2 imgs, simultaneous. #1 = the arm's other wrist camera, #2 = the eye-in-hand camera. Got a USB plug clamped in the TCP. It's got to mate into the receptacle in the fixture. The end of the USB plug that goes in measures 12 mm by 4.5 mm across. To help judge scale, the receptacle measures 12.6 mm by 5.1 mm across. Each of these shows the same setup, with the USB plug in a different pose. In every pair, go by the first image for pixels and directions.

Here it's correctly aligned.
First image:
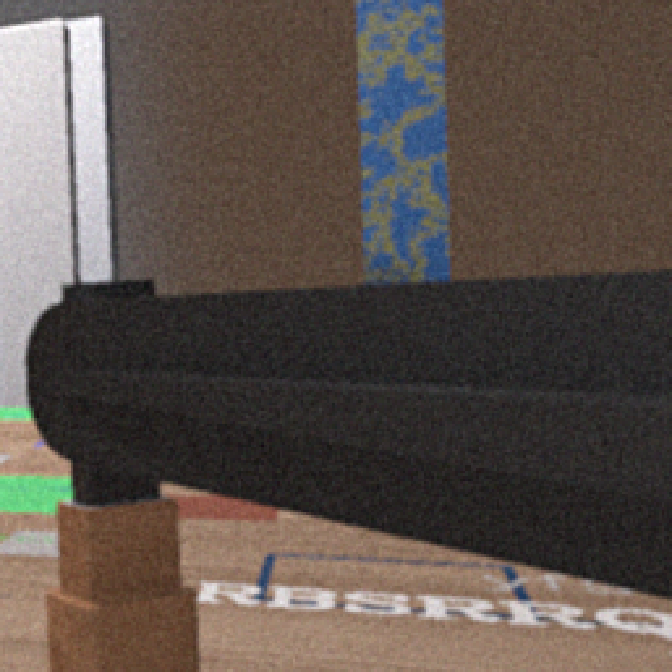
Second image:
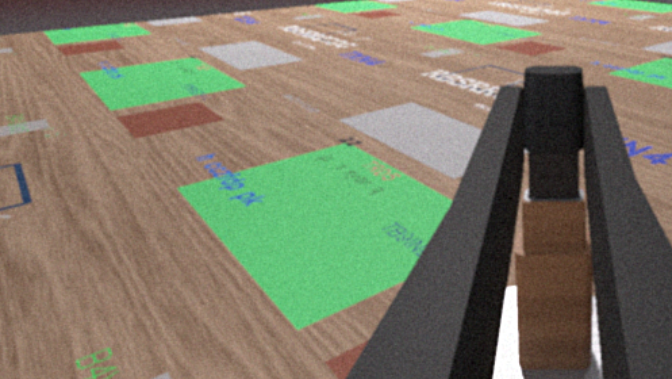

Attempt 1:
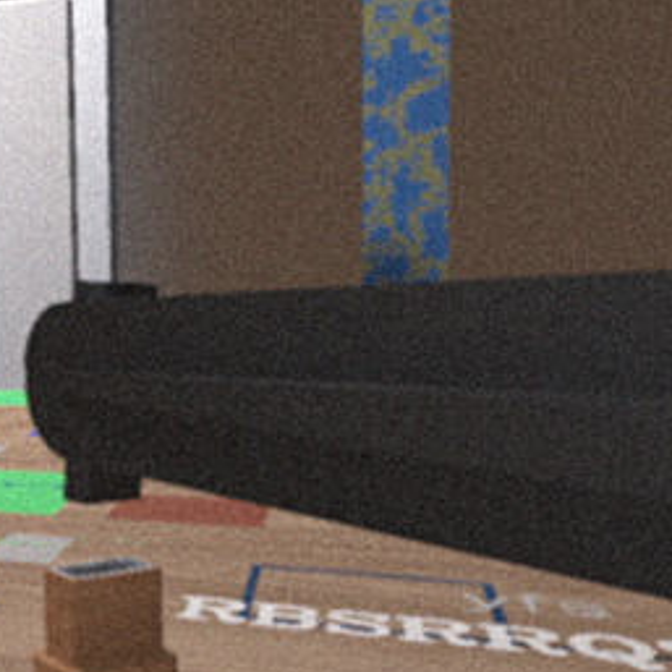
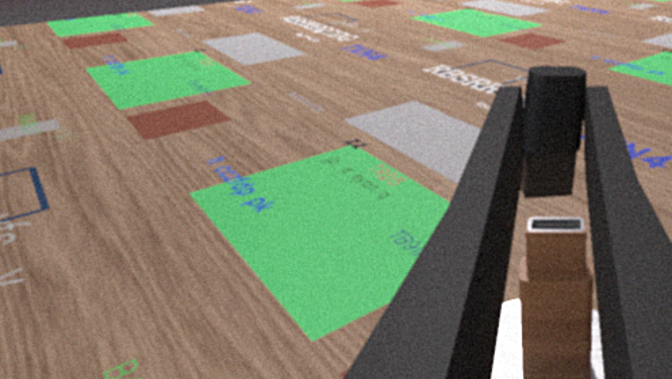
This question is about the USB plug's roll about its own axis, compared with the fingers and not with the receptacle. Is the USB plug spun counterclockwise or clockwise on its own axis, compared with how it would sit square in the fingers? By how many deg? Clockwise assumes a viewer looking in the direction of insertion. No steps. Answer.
Counterclockwise, 17.0 degrees
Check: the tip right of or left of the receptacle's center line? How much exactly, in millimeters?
Right, 0.2 mm
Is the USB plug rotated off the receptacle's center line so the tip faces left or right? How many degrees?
Left, 4.4 degrees
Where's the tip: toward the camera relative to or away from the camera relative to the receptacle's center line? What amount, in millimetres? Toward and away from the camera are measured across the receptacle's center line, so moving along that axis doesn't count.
Toward, 4.3 mm
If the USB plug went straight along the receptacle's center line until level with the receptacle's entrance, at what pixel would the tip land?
(103, 575)

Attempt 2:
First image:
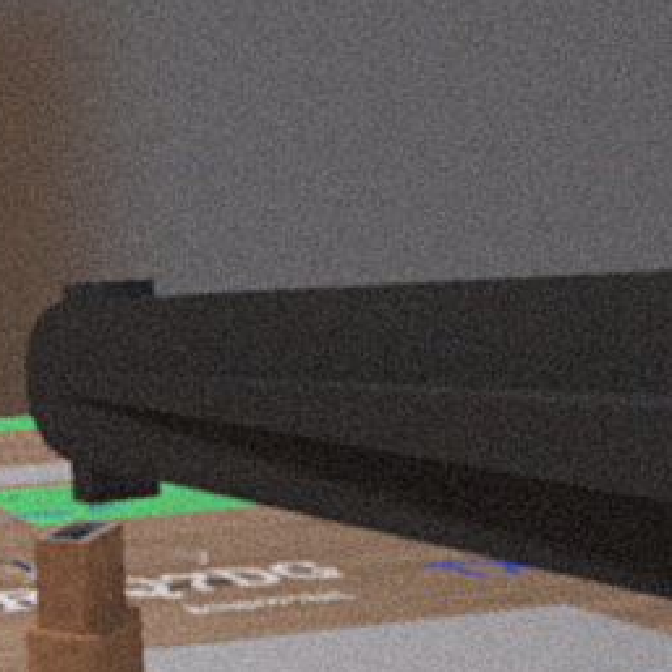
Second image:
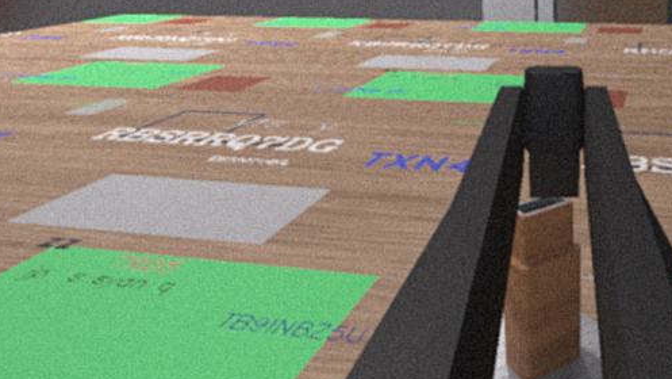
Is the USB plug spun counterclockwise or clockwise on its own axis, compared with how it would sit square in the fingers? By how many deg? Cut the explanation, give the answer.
Counterclockwise, 2.9 degrees
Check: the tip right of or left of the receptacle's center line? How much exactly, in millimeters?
Right, 5.5 mm
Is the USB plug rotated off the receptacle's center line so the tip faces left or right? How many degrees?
Left, 0.7 degrees
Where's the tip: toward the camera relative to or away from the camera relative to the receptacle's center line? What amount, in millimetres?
Toward, 1.9 mm
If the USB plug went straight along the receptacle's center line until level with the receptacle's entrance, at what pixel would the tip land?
(118, 532)
